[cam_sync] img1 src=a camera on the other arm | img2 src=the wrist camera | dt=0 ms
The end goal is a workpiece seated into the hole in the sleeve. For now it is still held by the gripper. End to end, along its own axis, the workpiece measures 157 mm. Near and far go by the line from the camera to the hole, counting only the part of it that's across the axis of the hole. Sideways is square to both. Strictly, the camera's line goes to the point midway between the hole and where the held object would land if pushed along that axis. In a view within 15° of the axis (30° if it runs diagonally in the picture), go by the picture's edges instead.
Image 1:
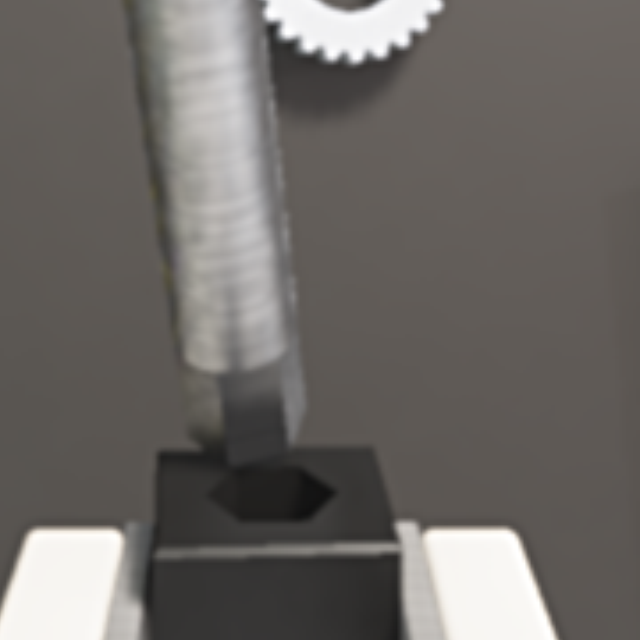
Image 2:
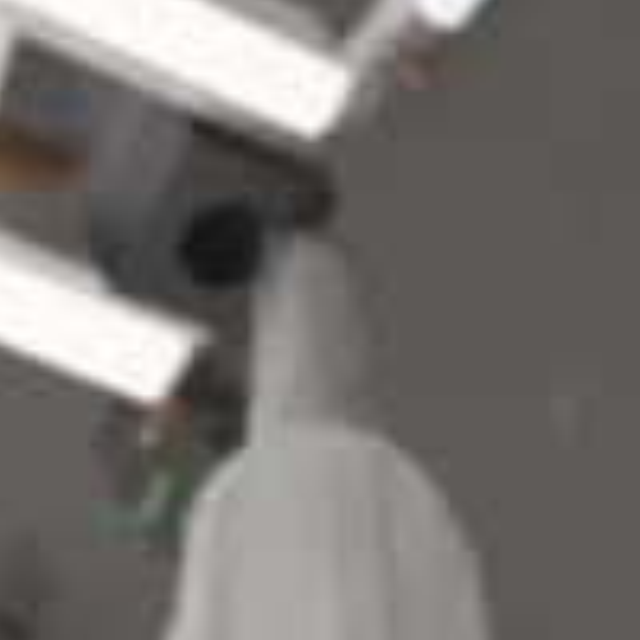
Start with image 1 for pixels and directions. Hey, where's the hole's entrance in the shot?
(271, 493)
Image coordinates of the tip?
(247, 428)
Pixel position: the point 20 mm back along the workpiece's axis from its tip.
(221, 223)
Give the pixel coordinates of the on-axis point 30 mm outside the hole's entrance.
(273, 105)
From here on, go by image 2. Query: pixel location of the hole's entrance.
(225, 246)
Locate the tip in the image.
(309, 269)
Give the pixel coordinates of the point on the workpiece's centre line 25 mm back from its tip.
(312, 336)
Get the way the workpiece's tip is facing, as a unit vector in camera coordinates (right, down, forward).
[0.02, -0.02, 1.00]
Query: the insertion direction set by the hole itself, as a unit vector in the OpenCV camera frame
[-0.20, -0.26, 0.94]
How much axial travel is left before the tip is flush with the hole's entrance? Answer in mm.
1.5 mm
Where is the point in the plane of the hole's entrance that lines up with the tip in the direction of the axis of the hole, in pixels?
(305, 262)
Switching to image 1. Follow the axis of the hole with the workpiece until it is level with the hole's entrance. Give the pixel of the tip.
(247, 446)
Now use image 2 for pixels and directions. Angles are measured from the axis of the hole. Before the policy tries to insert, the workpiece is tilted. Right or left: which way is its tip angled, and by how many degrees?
Right, 6 degrees
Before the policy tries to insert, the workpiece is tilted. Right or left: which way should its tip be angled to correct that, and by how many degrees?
Left, 6 degrees
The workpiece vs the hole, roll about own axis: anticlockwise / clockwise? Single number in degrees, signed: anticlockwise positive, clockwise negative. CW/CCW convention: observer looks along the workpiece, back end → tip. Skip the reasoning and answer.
10
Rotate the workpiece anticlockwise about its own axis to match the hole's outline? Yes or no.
no
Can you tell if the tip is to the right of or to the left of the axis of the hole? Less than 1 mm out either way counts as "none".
right
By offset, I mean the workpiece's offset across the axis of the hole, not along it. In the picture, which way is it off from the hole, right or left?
right
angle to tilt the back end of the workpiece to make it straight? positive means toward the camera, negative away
-18°
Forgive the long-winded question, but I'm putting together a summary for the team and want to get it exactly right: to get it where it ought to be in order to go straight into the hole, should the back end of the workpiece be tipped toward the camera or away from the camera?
Away
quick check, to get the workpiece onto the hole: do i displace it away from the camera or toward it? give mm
toward the camera, 5.4 mm
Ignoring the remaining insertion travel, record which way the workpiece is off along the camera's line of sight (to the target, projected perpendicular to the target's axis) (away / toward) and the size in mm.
Away, 5.4 mm
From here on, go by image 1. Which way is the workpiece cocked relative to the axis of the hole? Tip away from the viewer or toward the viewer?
away
